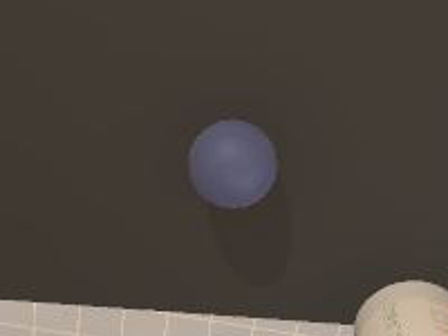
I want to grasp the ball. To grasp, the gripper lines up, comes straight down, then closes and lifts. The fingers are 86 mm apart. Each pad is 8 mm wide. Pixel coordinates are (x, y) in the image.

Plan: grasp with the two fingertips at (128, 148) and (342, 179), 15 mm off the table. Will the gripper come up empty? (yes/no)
no
